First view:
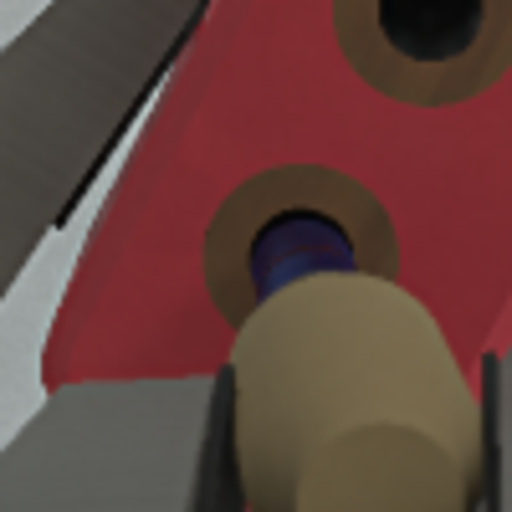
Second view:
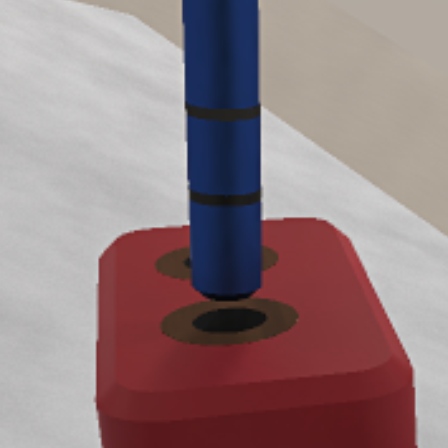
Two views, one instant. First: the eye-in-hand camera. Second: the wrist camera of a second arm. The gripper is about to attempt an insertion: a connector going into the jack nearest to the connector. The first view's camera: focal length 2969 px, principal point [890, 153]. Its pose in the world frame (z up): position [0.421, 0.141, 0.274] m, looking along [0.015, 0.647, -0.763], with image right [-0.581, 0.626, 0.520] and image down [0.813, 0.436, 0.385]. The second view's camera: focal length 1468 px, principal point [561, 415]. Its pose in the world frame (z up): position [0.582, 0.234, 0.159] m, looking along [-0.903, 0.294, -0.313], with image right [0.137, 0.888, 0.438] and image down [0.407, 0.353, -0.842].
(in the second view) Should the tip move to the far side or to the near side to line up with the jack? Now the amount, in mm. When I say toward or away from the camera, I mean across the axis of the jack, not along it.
0.0 mm
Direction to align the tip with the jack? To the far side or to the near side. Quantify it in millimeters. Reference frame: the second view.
0.0 mm
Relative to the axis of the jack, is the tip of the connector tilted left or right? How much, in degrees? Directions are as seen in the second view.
Left, 4 degrees
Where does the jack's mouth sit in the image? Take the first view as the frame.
[301, 258]
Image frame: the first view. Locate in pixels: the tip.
[301, 266]
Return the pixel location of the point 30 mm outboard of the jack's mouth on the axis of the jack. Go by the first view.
[300, 361]
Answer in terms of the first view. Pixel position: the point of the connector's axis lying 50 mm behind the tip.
[373, 482]
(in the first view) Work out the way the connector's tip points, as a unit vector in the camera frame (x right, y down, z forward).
[-0.26, -0.17, 0.95]
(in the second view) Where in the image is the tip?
[227, 293]
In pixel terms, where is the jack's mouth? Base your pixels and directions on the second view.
[229, 320]
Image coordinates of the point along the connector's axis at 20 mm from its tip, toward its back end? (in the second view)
[222, 73]
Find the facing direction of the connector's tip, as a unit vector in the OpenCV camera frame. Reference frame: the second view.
[-0.06, 0.92, 0.38]
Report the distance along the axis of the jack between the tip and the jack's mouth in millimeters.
2.6 mm
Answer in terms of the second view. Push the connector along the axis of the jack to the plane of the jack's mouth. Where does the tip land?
[229, 320]
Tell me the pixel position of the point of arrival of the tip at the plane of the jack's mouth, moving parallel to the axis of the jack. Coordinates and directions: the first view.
[301, 258]
